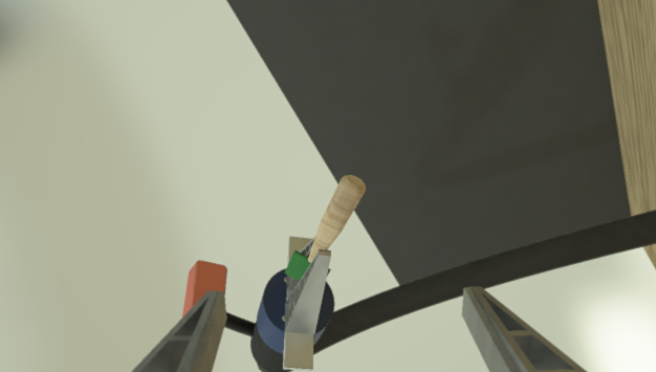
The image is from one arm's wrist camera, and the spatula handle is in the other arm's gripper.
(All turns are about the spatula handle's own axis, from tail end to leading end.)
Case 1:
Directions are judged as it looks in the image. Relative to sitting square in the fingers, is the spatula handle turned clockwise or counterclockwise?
Clockwise
